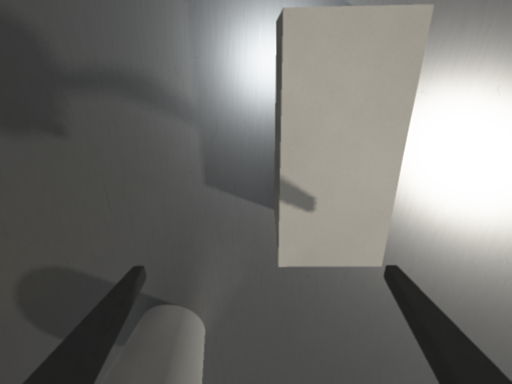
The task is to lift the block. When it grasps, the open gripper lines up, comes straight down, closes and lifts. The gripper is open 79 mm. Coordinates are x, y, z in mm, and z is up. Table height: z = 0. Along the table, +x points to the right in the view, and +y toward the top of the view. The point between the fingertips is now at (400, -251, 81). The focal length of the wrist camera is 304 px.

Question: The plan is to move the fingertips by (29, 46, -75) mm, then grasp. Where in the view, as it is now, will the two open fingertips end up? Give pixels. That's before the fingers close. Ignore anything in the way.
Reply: (243, 95) and (406, 93)

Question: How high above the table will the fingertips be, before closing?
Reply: 6 mm

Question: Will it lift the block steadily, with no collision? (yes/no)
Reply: yes

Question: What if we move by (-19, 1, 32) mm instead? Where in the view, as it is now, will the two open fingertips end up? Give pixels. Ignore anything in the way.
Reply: (22, 355) and (353, 357)

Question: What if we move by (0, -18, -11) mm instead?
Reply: (162, 289) and (366, 289)

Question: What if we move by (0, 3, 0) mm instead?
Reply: (144, 265) and (385, 265)

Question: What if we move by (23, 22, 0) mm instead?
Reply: (211, 213) and (476, 211)

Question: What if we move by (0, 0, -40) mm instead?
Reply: (176, 213) and (351, 211)
